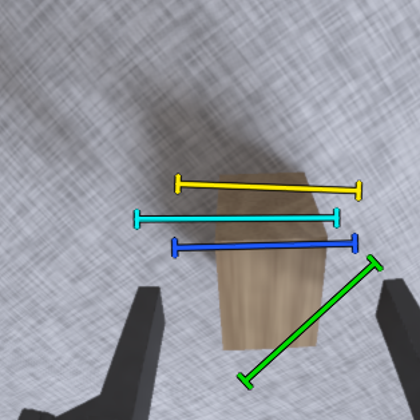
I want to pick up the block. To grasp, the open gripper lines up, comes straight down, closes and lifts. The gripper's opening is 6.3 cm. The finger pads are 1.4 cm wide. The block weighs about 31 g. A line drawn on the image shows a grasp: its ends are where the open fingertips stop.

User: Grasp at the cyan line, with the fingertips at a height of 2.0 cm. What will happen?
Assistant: It's held firmly, and lifts cleanly.
